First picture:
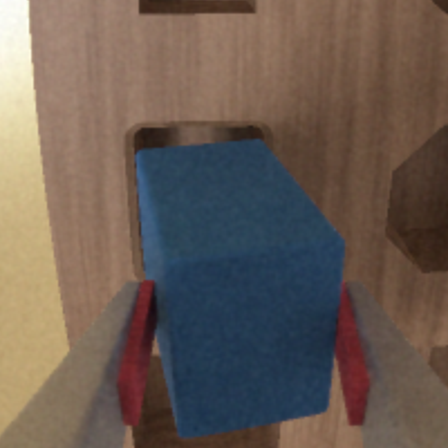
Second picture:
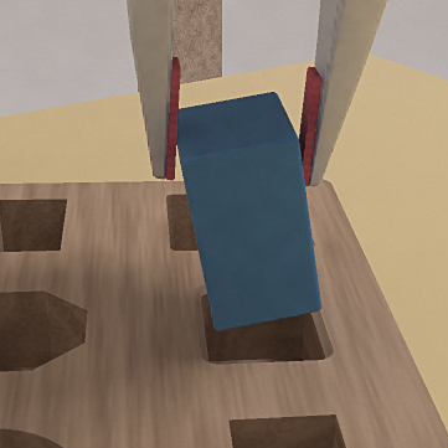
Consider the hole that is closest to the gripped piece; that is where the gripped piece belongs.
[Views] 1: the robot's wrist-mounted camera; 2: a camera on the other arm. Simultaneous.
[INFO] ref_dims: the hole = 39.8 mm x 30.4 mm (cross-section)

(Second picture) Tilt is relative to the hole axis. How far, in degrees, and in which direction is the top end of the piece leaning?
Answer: 9.9° to the left
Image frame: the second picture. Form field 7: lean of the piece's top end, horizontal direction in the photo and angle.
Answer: Left, 9.9°
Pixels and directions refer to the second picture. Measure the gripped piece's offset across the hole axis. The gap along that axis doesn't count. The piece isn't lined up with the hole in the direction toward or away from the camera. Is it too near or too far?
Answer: Too near
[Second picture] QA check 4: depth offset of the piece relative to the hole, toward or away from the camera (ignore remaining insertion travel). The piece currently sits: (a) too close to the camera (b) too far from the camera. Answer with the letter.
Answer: a
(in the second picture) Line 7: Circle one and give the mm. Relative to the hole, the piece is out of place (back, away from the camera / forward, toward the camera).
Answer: Forward, toward the camera, 2.1 mm
